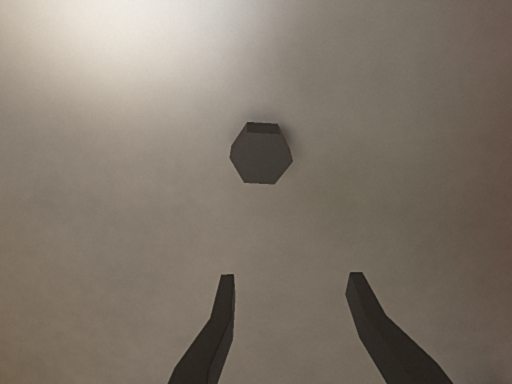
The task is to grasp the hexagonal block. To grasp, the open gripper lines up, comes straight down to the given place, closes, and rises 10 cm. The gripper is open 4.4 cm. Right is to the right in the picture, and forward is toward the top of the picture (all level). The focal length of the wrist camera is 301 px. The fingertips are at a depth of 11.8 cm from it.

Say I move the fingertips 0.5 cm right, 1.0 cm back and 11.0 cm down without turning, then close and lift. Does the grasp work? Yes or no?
No
